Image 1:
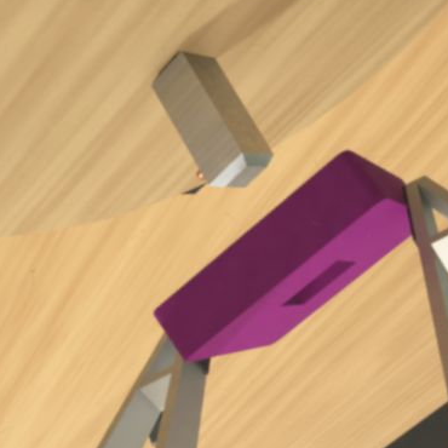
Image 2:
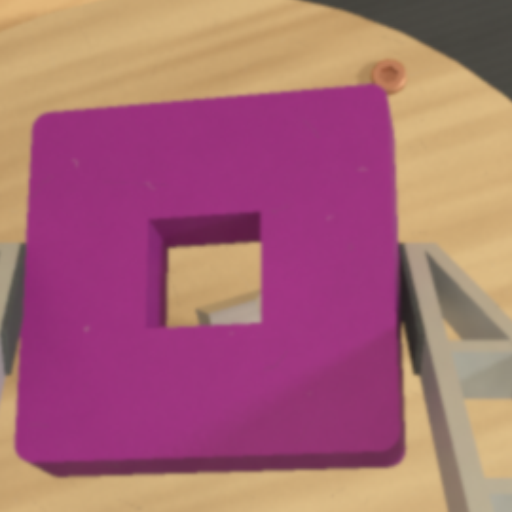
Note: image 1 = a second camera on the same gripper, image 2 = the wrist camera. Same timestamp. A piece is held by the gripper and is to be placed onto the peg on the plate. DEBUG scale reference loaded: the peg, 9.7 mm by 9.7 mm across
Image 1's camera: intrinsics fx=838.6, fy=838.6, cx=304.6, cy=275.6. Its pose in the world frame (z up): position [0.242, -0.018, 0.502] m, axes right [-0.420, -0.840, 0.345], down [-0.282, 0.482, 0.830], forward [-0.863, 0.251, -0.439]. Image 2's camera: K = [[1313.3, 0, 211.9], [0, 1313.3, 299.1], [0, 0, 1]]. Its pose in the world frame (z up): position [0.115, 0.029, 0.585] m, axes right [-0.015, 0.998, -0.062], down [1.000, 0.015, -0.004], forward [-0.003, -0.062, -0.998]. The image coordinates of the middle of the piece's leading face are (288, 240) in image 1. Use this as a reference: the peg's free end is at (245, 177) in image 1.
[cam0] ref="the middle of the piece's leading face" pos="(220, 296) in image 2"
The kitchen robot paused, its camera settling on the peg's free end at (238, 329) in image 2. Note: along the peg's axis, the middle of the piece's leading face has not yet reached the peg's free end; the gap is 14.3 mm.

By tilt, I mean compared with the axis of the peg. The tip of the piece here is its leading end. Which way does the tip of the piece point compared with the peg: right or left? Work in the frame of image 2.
Right
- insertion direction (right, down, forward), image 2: [0.13, 0.24, 0.96]
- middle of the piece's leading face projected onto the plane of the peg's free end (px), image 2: (234, 323)
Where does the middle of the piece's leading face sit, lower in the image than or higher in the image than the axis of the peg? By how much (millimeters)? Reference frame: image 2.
0.9 mm higher
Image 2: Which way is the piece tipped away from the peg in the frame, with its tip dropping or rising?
dropping
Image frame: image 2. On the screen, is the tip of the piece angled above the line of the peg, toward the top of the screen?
No
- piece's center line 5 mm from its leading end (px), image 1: (303, 261)
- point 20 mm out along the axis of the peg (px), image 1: (299, 267)
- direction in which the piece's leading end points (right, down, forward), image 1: [-0.58, -0.79, 0.20]
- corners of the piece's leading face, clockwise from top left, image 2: (58, 146), (394, 119), (407, 467), (42, 478)
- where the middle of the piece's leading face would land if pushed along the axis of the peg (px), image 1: (250, 176)
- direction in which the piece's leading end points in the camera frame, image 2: [0.21, 0.30, 0.93]
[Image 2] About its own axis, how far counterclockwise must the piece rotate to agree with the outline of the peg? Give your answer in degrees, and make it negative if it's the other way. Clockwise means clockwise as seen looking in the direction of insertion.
15
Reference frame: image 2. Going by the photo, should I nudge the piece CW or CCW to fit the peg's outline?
Nudge it 15° CCW.
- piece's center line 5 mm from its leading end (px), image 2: (212, 283)
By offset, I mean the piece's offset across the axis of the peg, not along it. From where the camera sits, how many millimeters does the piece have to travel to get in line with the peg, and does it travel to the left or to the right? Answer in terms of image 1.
0.7 mm, to the left
